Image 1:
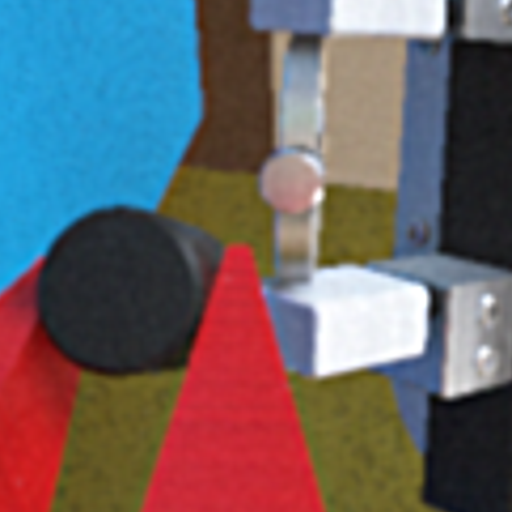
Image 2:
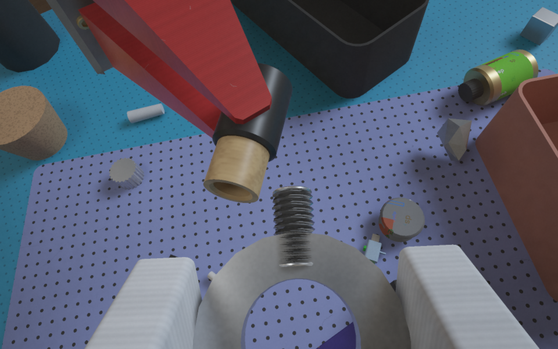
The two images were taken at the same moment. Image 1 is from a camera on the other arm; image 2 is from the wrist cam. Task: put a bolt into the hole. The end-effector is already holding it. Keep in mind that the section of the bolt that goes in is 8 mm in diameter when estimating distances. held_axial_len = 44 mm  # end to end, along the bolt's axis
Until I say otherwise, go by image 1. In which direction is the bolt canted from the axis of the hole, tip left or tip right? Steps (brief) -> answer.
Tip at [291, 183]
30 mm back along its center line: [303, 155]
If it were straight, that would be at [322, 208]
The difference has a component of 18.0 px left
At about 6.74 px/mm, that's 18.0 / 6.74 = 2.7 mm
Its tail end leans asin(2.7 / 30) = 5° that way, so its tip points right
So: right
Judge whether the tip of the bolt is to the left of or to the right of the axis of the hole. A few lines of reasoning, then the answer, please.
Tip at [291, 183], hole at [196, 299]
Gap along the axis ≈ 1.1 mm
Pushed straight in, it lands at [289, 182]
Its miss has a component of 91.5 px right
Scale that way ≈ 8.18 px/mm
Offset = 91.5 / 8.18 = 11.2 mm
So: right
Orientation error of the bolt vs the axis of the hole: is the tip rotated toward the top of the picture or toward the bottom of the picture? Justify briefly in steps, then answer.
Tip at [291, 183]
30 mm back along its center line: [303, 155]
If it were straight, that would be at [322, 208]
The difference has a component of 52.3 px toward the top of the picture
At about 6.79 px/mm, that's 52.3 / 6.79 = 7.7 mm
Its tail end leans asin(7.7 / 30) = 15° that way, so its tip points toward the bottom of the picture
So: down
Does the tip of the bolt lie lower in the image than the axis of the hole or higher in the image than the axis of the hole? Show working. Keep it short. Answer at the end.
Tip at [291, 183], hole at [196, 299]
Gap along the axis ≈ 1.1 mm
Pushed straight in, it lands at [289, 182]
Its miss has a component of 116.7 px toward the top of the picture
Scale that way ≈ 8.31 px/mm
Offset = 116.7 / 8.31 = 14.0 mm
So: higher
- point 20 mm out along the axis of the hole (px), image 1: [229, 303]
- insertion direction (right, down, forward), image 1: [-0.05, -0.13, -0.99]
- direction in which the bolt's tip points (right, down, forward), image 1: [0.04, 0.12, -0.99]
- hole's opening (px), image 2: [230, 191]
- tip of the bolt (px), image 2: [292, 191]
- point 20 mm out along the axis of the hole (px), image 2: [204, 279]
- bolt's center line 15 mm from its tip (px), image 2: [296, 270]
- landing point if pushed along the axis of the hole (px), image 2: [293, 186]
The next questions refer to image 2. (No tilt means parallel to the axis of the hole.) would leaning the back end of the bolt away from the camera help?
no
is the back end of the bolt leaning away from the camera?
yes
